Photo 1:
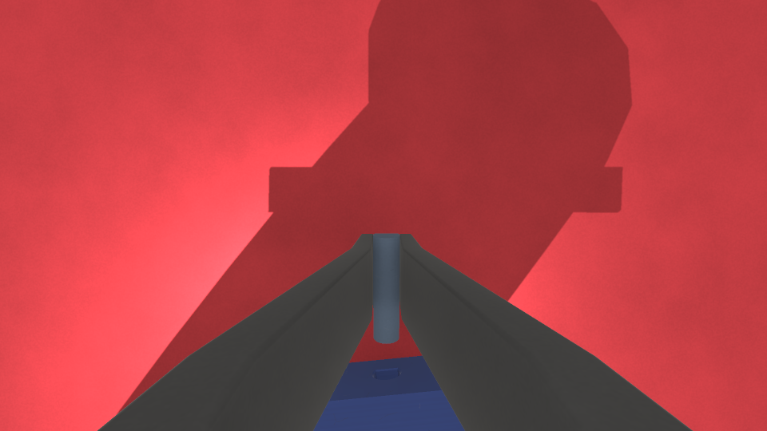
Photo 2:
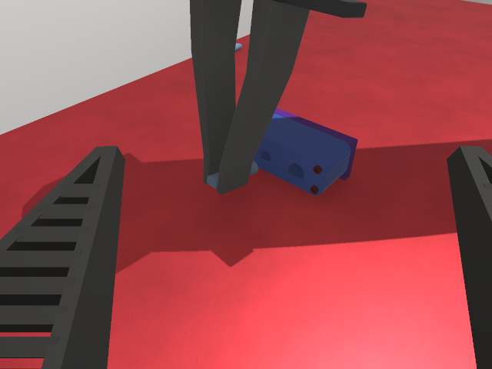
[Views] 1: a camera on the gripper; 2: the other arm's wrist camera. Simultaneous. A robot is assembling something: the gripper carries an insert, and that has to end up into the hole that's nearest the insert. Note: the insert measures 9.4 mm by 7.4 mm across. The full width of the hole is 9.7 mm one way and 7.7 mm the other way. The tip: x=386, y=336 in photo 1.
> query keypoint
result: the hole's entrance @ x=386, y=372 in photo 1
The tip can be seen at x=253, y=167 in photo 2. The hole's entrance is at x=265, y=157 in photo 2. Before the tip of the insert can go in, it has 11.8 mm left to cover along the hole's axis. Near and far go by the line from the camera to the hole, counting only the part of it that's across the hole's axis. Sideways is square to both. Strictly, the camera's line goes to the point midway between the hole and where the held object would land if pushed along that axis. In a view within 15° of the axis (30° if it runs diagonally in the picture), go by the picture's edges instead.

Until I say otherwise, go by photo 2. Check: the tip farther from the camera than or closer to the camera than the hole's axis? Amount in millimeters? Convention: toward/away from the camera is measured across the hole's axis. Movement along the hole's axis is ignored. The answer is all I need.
Farther, 2.8 mm
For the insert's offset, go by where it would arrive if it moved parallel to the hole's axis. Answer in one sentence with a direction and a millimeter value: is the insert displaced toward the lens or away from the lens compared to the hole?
It is displaced 2.8 mm away from the lens.
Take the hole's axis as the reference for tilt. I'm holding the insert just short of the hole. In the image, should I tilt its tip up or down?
Up
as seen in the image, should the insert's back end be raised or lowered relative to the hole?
it should be lowered.
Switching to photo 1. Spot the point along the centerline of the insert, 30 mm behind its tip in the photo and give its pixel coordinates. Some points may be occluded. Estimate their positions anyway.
x=386, y=257
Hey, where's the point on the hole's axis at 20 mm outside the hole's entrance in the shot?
x=381, y=317
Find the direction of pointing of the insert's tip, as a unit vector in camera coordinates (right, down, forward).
[0.00, 0.99, 0.16]
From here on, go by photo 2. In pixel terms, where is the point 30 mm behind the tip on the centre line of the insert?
x=221, y=178
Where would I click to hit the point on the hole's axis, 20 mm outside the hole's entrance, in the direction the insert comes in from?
x=246, y=169
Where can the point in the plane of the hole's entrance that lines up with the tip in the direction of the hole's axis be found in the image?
x=263, y=159
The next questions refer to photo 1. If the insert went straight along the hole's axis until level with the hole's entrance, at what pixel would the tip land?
x=389, y=369
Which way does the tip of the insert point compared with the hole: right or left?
Left
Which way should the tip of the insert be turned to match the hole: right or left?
Right
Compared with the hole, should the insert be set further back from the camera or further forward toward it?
Further forward
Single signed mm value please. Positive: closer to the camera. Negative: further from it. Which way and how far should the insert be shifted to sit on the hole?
2.8
